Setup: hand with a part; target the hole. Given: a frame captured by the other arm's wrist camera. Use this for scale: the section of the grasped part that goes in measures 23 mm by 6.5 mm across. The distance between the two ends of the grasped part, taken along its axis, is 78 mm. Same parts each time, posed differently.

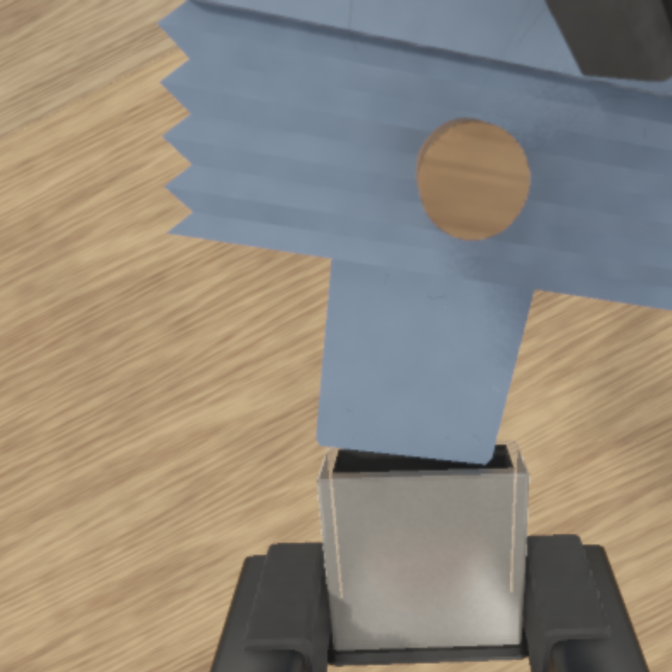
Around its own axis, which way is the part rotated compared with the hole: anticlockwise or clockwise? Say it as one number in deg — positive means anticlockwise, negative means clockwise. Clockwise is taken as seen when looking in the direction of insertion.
2
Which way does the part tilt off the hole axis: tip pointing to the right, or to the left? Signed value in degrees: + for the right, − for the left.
-10
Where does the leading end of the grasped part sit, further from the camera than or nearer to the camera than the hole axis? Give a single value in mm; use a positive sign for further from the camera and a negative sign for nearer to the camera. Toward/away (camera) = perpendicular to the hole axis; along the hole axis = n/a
0
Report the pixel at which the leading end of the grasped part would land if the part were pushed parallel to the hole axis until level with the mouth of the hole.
[404, 459]

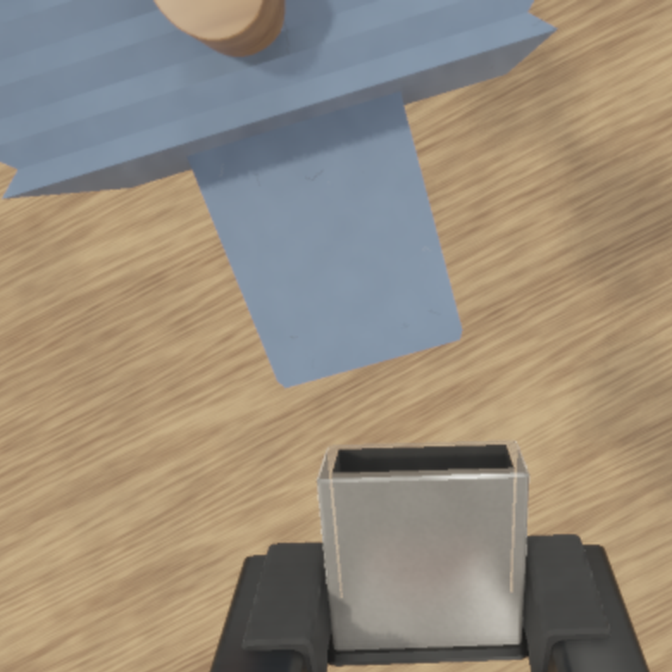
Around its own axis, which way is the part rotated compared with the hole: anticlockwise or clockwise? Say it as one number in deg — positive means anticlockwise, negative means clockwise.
1
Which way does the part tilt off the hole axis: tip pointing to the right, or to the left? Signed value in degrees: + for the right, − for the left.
14
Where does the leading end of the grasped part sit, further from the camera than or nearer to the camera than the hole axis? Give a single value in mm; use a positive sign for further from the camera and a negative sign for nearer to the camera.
-1
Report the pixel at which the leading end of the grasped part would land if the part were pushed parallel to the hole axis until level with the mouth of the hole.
[379, 464]

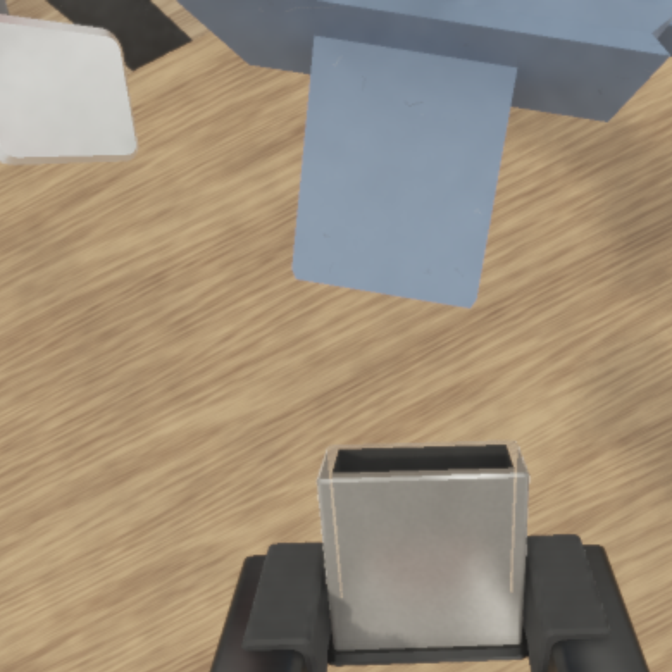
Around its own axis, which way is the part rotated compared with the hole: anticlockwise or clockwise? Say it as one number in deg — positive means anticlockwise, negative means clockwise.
-6
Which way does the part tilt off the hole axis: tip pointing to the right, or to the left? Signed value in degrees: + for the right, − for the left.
-10
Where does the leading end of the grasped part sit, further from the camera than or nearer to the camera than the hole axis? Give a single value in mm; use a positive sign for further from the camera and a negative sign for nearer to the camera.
3
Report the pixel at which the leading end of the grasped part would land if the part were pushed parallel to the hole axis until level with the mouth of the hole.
[393, 448]

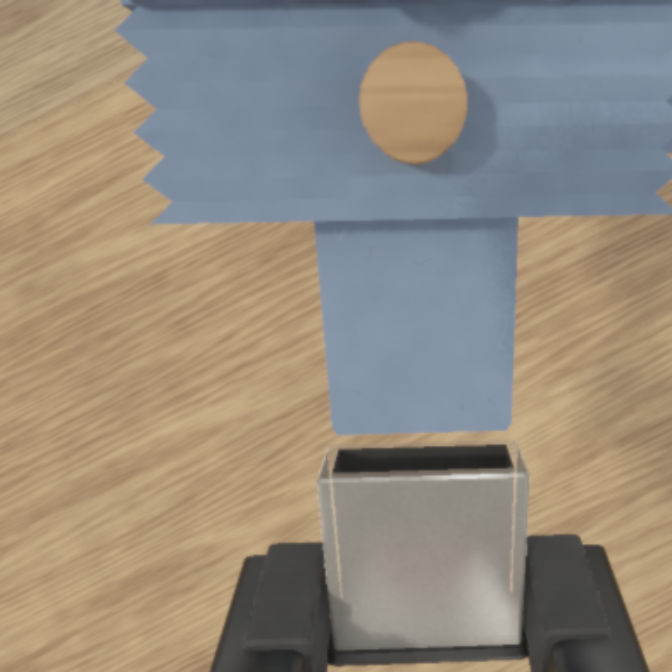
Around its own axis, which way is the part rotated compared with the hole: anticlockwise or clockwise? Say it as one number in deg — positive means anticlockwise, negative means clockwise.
0
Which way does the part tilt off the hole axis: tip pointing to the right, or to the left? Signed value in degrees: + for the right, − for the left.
0
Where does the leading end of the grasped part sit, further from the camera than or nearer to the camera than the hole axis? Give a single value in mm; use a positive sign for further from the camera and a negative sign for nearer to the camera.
0
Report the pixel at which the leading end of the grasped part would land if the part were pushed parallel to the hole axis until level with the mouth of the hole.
[422, 458]
